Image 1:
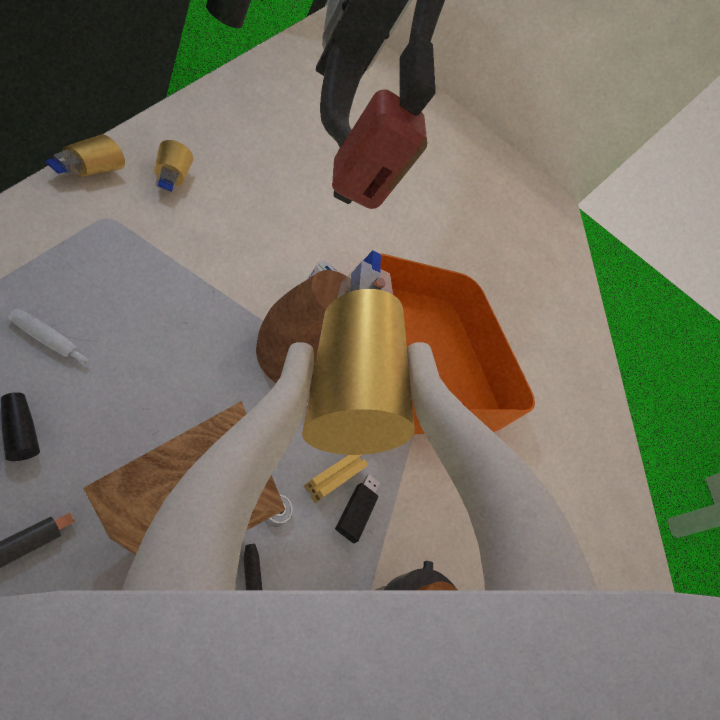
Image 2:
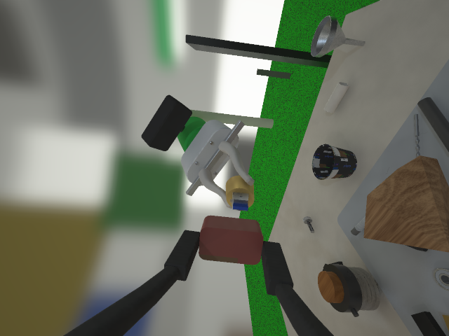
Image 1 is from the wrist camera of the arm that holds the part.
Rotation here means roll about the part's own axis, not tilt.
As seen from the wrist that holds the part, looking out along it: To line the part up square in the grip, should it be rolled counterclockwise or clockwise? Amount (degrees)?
31.8° counterclockwise
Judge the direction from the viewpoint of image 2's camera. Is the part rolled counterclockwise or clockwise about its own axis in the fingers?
Counterclockwise
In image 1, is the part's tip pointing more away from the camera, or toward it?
Away
